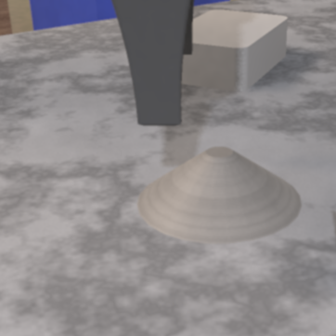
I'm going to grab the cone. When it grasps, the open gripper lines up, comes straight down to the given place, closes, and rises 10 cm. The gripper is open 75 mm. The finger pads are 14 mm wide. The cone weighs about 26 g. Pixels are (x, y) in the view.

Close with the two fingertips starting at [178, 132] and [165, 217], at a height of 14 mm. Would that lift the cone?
No.
